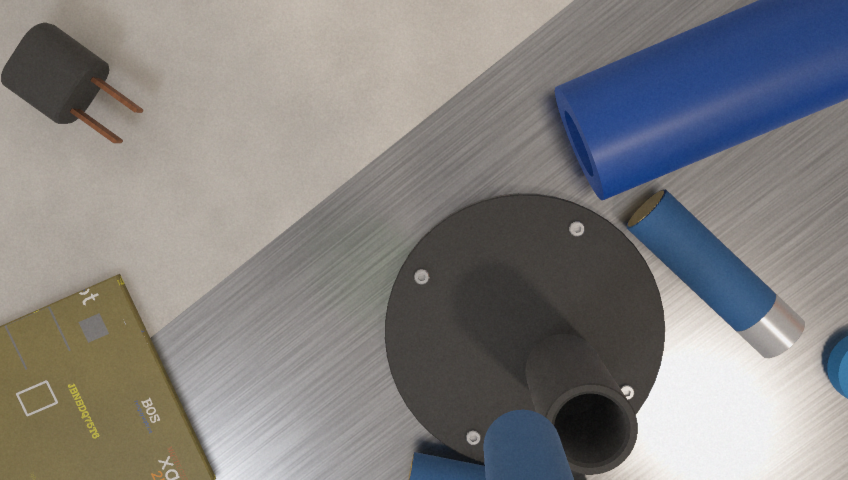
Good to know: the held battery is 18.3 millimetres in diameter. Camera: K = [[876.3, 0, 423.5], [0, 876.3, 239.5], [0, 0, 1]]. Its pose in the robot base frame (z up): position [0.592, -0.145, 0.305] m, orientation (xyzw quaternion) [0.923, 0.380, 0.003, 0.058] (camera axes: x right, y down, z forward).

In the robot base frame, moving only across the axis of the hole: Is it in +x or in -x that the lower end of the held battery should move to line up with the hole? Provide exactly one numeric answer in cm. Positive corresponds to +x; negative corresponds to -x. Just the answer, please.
1.97
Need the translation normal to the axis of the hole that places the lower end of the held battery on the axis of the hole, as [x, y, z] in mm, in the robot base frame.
[19.7, 10.3, 0.0]
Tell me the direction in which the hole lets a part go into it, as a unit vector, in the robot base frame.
[0.00, 0.00, -1.00]
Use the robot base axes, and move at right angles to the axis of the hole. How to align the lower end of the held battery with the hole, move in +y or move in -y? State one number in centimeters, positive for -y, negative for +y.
-1.03
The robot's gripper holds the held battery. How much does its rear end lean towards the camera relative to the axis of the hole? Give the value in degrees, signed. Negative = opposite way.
1
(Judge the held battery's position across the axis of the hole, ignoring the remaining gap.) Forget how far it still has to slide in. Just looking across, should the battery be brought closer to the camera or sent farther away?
farther away
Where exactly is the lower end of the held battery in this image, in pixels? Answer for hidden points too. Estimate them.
[521, 446]
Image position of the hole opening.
[590, 429]
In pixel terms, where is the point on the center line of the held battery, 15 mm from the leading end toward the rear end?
[526, 469]
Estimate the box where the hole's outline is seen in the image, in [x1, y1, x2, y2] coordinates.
[554, 394, 626, 464]
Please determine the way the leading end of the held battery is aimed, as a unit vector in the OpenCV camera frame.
[0.04, -0.10, 0.99]
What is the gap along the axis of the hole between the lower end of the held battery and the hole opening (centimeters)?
3.25 cm
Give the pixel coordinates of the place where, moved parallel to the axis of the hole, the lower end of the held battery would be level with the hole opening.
[513, 405]
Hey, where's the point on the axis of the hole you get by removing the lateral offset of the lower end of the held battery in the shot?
[611, 474]
